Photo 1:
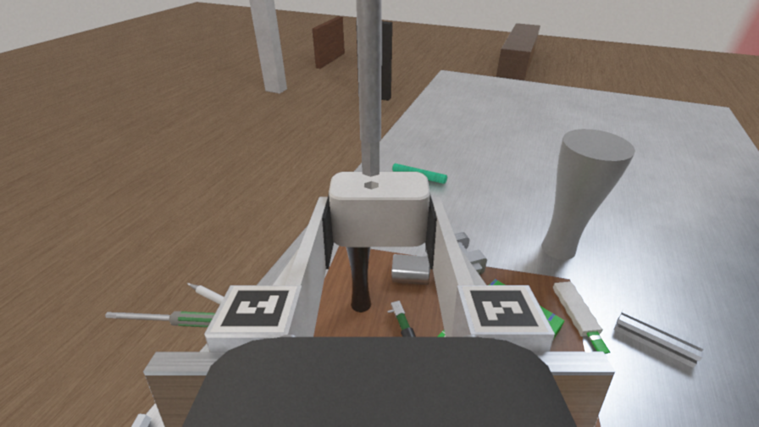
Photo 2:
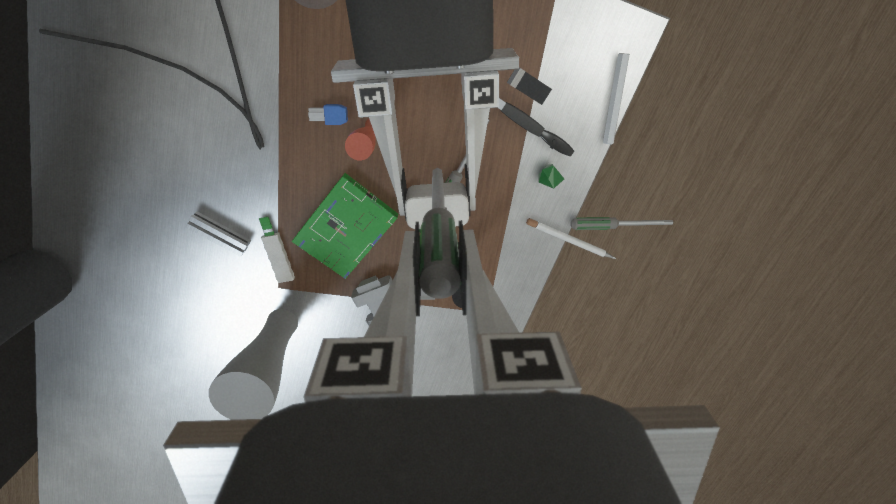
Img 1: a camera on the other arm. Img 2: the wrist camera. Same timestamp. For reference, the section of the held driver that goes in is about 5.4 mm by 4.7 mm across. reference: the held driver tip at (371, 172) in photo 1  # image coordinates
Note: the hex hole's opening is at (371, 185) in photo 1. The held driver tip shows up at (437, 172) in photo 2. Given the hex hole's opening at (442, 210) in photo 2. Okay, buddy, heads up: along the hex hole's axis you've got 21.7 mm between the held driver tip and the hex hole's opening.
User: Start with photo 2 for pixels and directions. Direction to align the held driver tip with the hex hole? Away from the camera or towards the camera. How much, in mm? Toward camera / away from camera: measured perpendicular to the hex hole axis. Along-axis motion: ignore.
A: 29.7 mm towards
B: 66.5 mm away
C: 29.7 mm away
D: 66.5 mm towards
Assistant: C

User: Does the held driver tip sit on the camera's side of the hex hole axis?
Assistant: yes

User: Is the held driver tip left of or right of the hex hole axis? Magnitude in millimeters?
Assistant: left, 1.9 mm

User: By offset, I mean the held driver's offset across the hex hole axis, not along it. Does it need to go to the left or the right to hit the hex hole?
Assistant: right

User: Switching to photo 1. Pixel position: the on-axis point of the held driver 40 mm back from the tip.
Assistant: (368, 9)

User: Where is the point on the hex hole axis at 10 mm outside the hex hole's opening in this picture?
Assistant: (370, 160)

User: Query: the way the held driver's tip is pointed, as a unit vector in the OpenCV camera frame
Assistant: [0.00, 0.82, 0.57]

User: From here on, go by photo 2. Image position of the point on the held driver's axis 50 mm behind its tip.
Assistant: (438, 210)

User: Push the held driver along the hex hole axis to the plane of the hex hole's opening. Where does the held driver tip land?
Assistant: (437, 160)

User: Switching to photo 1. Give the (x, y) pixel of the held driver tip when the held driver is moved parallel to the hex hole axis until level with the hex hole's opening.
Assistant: (372, 235)
